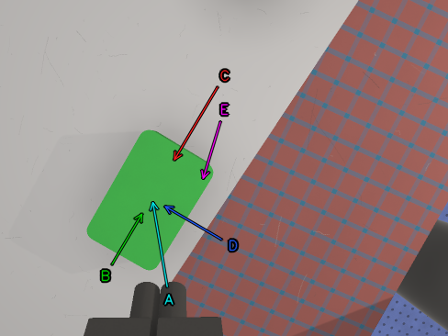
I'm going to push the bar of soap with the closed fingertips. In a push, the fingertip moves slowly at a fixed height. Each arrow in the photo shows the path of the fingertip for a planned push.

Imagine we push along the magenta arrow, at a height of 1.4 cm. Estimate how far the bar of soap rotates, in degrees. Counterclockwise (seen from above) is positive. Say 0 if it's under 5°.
-19
